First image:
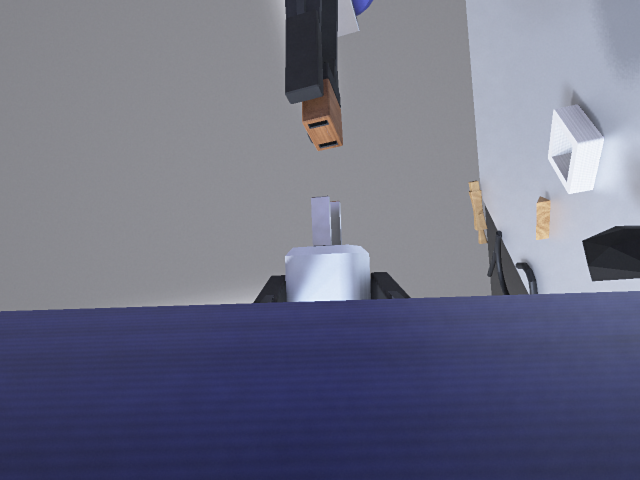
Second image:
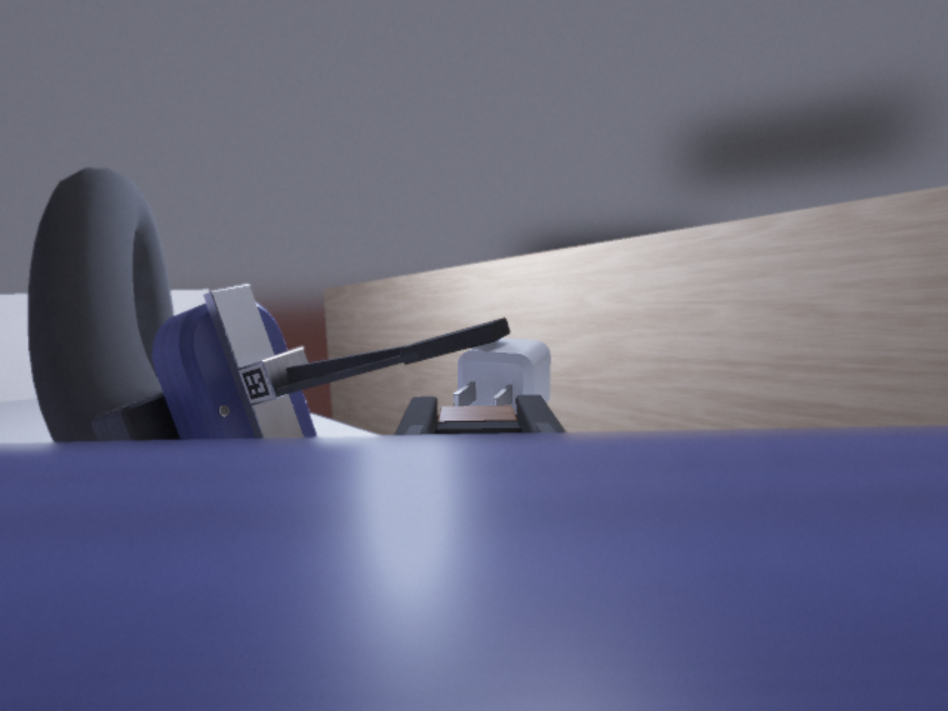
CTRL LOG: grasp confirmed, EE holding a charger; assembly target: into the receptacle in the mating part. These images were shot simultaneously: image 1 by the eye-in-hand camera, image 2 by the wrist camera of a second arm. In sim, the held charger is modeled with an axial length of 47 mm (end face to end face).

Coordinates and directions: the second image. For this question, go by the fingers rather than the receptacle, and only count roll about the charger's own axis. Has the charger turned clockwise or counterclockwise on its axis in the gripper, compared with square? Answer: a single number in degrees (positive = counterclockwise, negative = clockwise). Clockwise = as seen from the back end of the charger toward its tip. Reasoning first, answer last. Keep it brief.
Across its tip, its midline runs from [474, 396] to [475, 416]
Square in the fingers, that would run from [471, 396] to [478, 415]
So it's rolled about 18° counterclockwise
Answer: 18
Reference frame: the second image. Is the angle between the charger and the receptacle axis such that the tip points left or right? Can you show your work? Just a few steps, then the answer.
Tip at [475, 406]
30 mm back along its center line: [503, 382]
If it were straight, that would be at [473, 390]
The difference has a component of 29.7 px right
At about 2.86 px/mm, that's 29.7 / 2.86 = 10.4 mm
Its back end leans asin(10.4 / 30) = 20° that way, so its tip points left
Answer: left
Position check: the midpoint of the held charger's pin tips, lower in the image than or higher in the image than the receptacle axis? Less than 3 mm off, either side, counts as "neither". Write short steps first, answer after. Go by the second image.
Tip at [475, 406], receptacle at [476, 426]
Gap along the axis ≈ 28.3 mm
Pushed straight in, it lands at [476, 426]
Its miss has a component of 0.2 px toward the bottom of the picture
Scale that way ≈ 3.8 px/mm
Offset = 0.2 / 3.8 = 0.1 mm
Answer: neither
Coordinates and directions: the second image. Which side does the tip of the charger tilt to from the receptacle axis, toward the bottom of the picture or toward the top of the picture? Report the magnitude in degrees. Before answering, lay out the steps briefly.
Tip at [475, 406]
30 mm back along its center line: [503, 382]
If it were straight, that would be at [473, 390]
The difference has a component of 8.8 px toward the top of the picture
At about 2.83 px/mm, that's 8.8 / 2.83 = 3.1 mm
Its back end leans asin(3.1 / 30) = 6° that way, so its tip points toward the bottom of the picture
Answer: 6° down
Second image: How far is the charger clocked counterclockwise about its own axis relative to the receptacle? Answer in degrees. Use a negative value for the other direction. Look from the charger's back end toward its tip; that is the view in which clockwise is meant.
2
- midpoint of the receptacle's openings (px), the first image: [323, 134]
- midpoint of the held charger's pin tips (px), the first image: [326, 199]
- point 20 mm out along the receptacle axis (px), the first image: [325, 179]
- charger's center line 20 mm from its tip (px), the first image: [328, 255]
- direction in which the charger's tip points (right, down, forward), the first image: [-0.04, -1.00, 0.06]
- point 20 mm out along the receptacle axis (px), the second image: [475, 411]
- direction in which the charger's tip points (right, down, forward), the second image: [-0.34, 0.20, -0.92]
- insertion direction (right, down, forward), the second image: [0.01, 0.11, -0.99]
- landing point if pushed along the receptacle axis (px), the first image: [323, 134]
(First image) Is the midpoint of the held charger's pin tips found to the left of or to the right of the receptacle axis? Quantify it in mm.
0.0 mm
